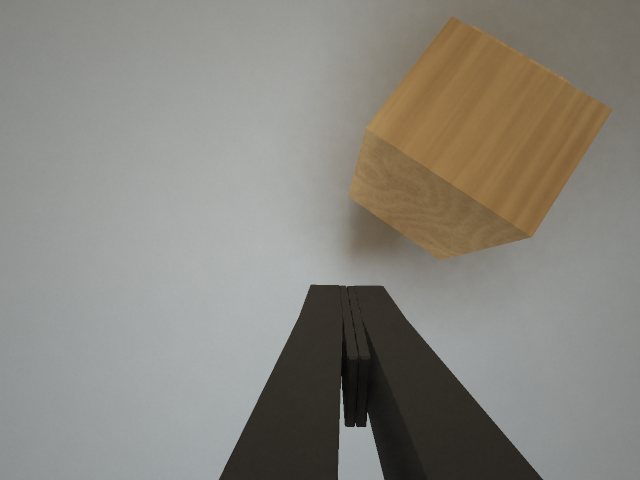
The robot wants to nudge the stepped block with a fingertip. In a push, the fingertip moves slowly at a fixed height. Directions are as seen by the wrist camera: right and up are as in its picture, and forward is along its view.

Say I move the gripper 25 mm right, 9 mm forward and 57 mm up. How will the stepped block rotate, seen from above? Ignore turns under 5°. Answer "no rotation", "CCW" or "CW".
CW

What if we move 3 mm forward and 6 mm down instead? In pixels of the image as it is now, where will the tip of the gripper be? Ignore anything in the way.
(345, 326)

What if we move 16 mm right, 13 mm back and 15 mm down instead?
(404, 373)

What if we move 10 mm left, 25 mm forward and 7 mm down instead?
(317, 313)
